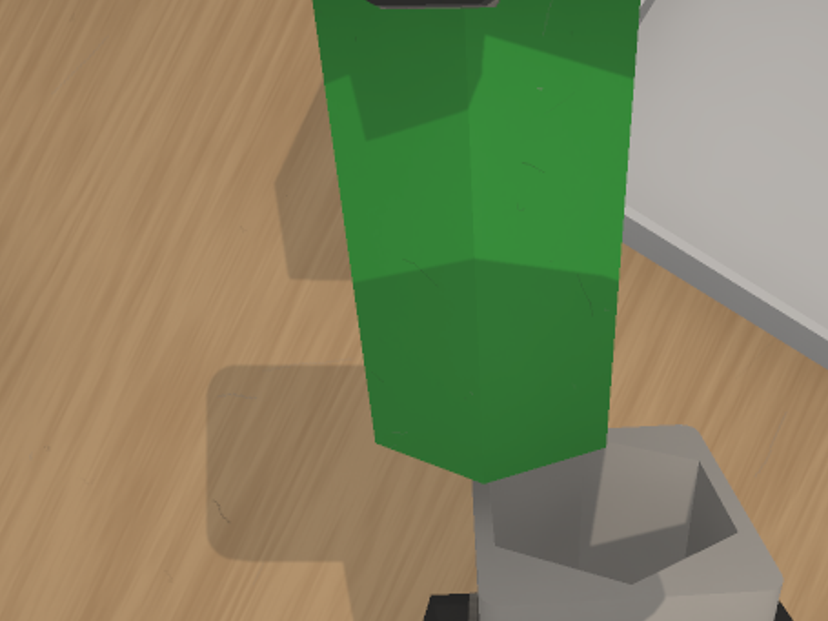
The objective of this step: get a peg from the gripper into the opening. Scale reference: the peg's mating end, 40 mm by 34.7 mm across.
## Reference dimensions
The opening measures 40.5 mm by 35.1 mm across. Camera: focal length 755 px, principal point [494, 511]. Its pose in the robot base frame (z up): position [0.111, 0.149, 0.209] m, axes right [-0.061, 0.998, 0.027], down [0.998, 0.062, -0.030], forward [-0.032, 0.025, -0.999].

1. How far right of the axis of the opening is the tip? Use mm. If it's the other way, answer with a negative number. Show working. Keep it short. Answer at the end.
Tip at [494, 411], opening at [604, 500]
Gap along the axis ≈ 9.6 mm
Pushed straight in, it lands at [496, 463]
Its miss has a component of 109.1 px left
Scale that way ≈ 6.24 px/mm
Offset = 109.1 / 6.24 = 17.5 mm
So: -17.5
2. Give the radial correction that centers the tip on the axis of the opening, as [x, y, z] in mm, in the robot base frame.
[5.6, 16.9, 10.3]
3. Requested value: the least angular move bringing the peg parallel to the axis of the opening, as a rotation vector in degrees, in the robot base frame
[0, -3, 0]
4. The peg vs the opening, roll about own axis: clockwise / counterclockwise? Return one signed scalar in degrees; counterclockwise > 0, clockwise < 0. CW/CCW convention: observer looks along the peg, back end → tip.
-7
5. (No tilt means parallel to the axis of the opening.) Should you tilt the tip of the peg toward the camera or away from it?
toward
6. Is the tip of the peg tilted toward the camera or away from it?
away
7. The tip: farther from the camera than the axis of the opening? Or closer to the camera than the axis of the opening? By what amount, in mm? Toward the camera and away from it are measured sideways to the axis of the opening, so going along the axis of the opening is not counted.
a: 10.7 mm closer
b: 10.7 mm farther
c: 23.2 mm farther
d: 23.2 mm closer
b
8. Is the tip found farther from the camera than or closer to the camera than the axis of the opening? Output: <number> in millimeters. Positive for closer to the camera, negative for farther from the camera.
-10.7
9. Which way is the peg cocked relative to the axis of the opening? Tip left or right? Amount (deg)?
0°
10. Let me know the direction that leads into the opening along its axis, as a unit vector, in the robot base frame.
[0.80, 0.09, -0.59]
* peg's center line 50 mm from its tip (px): [483, 47]
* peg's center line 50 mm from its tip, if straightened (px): [483, 45]
